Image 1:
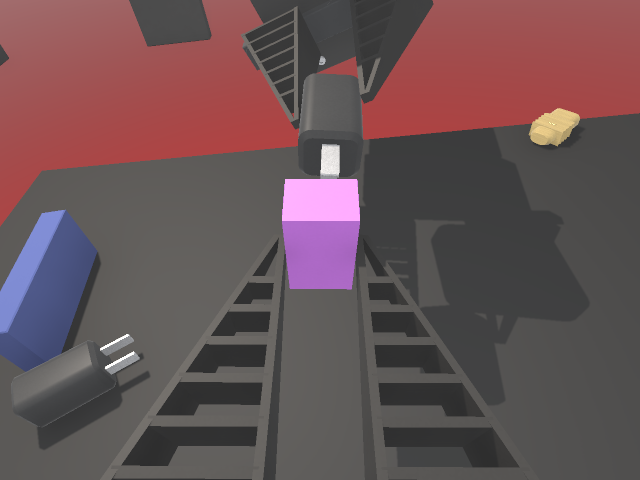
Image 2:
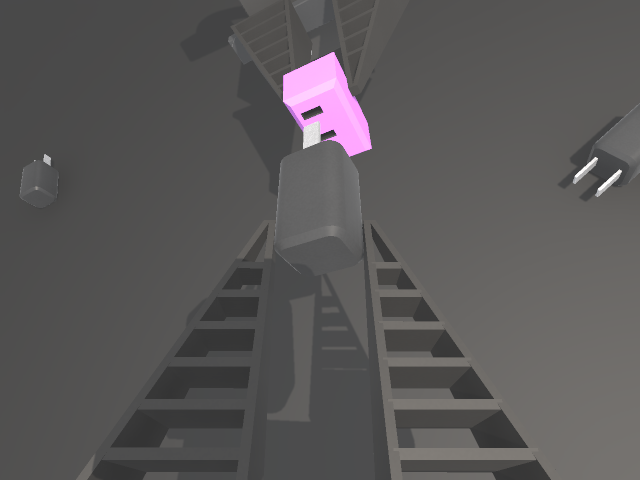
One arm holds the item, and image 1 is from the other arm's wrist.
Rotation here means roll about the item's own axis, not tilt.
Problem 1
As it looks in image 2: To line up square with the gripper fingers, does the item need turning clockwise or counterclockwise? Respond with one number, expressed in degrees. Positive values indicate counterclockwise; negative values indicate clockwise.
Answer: -27
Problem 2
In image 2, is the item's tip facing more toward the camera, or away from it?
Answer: Away
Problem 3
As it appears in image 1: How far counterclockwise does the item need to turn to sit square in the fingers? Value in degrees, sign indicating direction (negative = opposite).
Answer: 27
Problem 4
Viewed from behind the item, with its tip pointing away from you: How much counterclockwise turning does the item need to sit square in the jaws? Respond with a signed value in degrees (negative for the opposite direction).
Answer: -27
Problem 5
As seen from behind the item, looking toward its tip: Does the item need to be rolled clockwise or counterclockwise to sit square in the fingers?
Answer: Clockwise
